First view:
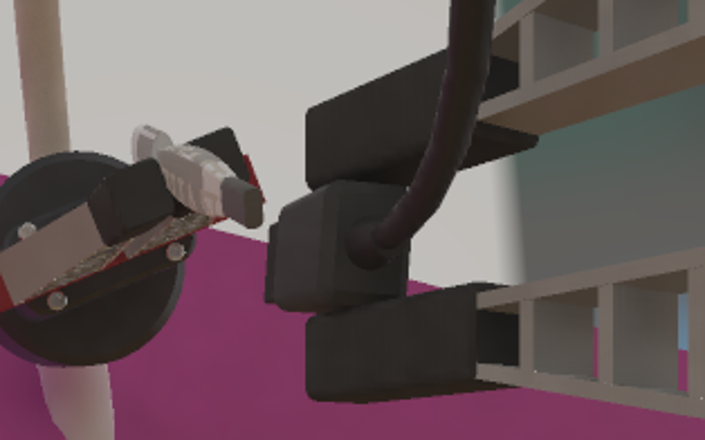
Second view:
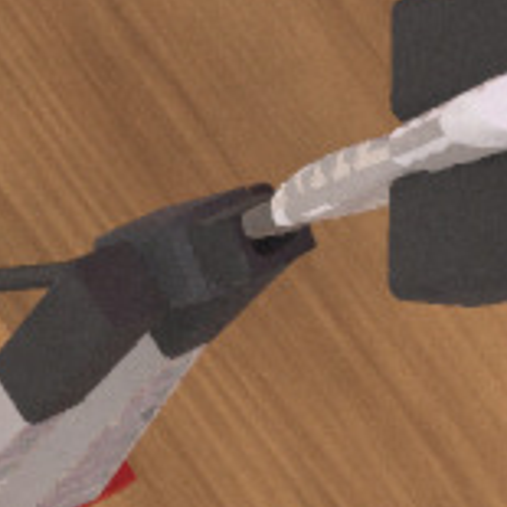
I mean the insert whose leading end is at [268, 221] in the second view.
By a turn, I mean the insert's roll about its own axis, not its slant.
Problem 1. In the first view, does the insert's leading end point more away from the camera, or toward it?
toward
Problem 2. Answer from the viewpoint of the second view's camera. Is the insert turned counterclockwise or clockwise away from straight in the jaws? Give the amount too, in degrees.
counterclockwise, 12 degrees
